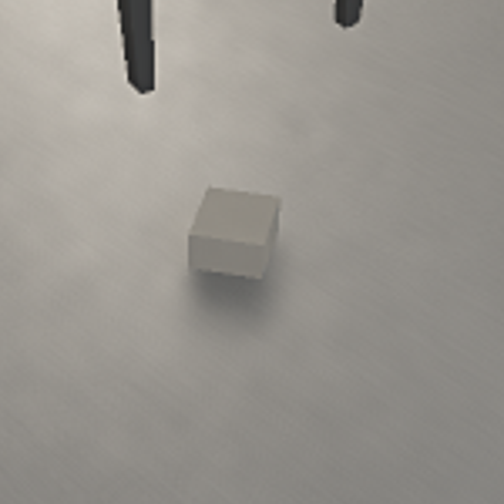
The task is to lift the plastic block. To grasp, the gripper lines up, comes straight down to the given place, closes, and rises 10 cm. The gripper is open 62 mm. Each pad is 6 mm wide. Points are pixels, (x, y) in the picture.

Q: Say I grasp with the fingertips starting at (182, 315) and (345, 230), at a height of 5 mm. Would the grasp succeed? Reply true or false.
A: false
